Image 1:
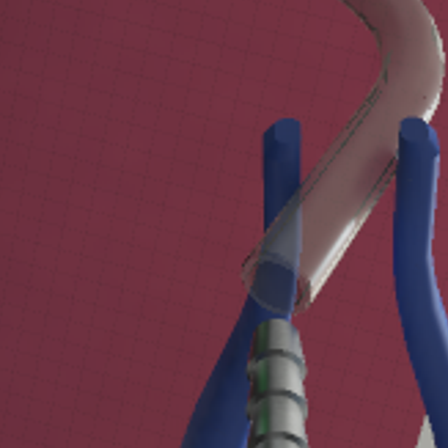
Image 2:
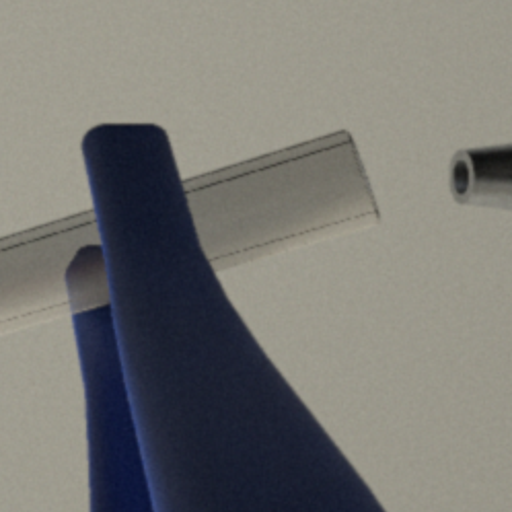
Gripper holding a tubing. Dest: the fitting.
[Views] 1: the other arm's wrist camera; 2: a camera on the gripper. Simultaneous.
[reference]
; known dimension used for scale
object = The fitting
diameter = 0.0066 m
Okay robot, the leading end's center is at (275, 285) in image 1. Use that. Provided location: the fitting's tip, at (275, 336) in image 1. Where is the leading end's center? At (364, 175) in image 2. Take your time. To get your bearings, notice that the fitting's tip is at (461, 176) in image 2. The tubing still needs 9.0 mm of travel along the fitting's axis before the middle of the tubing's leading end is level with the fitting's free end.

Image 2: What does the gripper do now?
Swing the tubing's tail end 18° up in the image and 18° toward the camera, pivoting on its leading end. Then slide it straight on.
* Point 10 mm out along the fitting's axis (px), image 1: (275, 281)
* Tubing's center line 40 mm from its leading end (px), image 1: (392, 117)
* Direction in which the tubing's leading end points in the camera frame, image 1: [-0.42, 0.59, -0.69]
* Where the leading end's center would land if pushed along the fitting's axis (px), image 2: (460, 175)
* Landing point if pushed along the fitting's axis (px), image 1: (275, 335)
